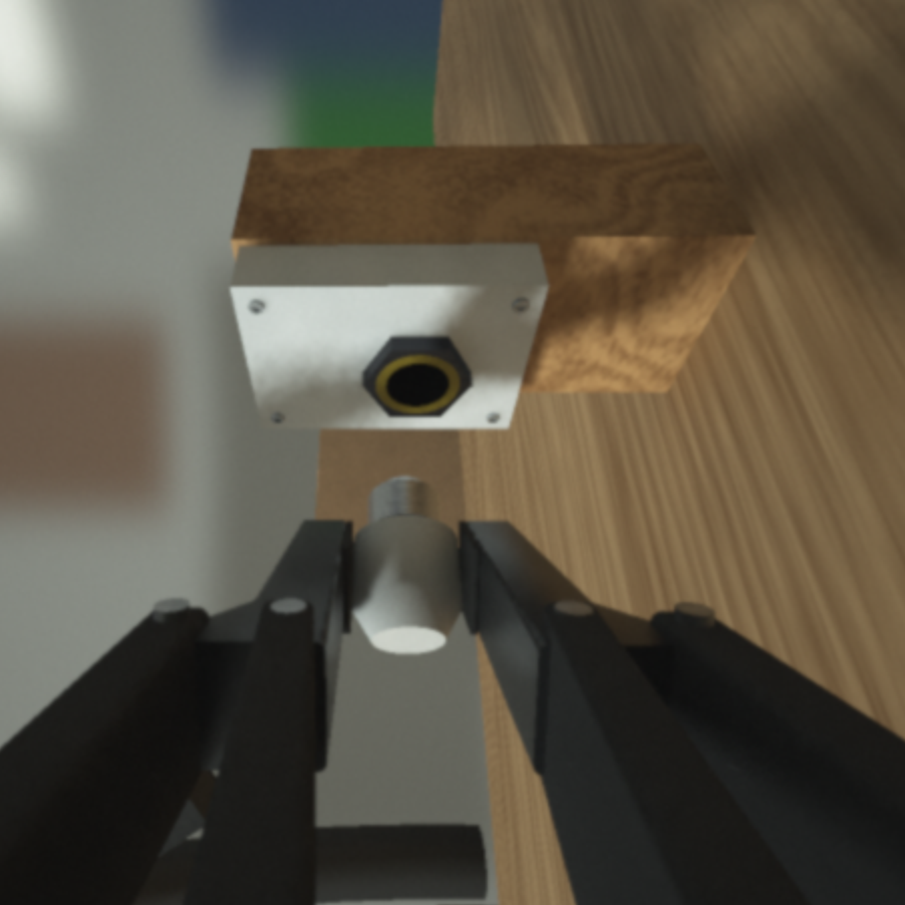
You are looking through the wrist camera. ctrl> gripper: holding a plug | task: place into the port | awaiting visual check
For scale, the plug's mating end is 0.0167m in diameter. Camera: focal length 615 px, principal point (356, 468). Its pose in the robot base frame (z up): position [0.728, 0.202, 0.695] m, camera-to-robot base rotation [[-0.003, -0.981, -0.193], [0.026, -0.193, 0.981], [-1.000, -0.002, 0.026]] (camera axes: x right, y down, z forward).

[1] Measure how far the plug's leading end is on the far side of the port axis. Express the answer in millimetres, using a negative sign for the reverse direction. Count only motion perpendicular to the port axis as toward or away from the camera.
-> 0.3
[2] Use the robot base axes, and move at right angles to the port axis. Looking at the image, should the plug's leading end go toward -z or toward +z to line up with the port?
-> -z
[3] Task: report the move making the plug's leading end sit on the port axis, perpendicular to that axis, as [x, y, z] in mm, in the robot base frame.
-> [0.5, -0.5, -4.7]
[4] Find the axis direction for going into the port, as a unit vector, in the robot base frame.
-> [0.69, 0.73, 0.00]
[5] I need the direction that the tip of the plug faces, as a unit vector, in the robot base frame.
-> [0.69, 0.73, 0.00]
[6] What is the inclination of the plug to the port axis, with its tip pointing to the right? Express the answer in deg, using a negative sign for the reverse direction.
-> 0
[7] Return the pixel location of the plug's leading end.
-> (403, 490)
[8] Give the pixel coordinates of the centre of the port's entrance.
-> (417, 385)
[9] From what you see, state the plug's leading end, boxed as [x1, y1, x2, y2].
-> [379, 476, 427, 503]
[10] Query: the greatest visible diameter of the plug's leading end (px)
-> 49 px
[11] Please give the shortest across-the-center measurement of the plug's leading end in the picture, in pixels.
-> 27 px
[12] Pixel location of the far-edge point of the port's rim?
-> (418, 406)
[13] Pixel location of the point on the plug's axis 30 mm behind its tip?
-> (407, 609)
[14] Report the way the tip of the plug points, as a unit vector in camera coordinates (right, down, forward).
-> [0.02, -0.81, 0.58]
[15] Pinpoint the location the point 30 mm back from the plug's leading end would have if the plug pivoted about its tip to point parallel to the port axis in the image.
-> (407, 609)
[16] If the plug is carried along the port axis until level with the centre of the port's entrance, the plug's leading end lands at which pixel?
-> (400, 387)
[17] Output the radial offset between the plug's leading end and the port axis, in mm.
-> 4.7 mm
